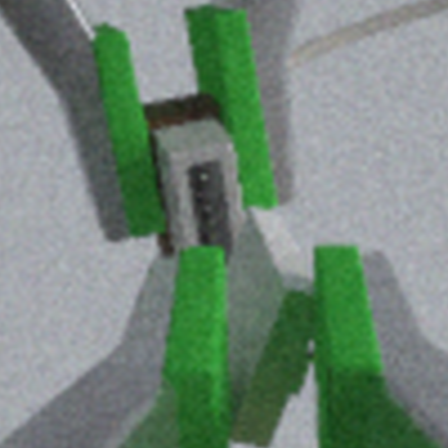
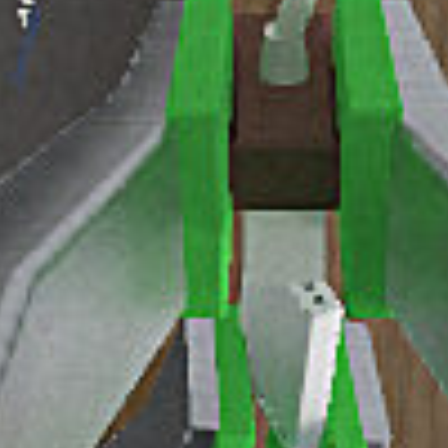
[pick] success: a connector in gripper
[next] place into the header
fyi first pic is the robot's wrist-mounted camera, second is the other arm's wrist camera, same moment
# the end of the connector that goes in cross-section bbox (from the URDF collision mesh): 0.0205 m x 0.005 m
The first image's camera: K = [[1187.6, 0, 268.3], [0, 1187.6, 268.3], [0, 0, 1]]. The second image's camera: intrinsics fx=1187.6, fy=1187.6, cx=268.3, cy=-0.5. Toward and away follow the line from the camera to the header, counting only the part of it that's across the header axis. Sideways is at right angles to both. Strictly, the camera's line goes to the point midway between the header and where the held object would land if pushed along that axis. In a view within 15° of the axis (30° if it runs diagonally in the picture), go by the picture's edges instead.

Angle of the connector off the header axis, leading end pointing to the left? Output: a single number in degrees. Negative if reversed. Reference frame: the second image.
-5

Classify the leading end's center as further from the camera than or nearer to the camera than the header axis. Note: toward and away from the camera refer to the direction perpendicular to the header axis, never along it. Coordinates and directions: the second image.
further

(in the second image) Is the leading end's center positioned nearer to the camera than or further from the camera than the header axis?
further

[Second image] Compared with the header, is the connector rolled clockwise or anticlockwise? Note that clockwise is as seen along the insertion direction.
clockwise

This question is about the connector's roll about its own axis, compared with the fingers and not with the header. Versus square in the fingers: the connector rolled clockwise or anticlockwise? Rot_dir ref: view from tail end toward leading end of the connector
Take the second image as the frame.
clockwise

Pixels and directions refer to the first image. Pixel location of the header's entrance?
(213, 226)

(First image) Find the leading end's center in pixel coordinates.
(241, 272)

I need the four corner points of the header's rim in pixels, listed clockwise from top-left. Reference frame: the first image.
(185, 166), (220, 158), (239, 283), (205, 290)

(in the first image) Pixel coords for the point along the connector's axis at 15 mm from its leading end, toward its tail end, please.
(258, 318)

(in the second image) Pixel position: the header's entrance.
(284, 216)

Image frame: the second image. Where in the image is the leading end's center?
(293, 263)

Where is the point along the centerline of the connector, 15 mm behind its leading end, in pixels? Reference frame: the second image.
(284, 336)

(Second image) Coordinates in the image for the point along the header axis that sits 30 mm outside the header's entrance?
(285, 368)

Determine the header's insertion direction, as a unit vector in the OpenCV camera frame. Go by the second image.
[-0.01, -0.85, -0.53]

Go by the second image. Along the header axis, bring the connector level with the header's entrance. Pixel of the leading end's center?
(293, 200)

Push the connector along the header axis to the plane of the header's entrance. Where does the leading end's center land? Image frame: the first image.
(223, 243)

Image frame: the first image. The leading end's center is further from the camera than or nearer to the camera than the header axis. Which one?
further
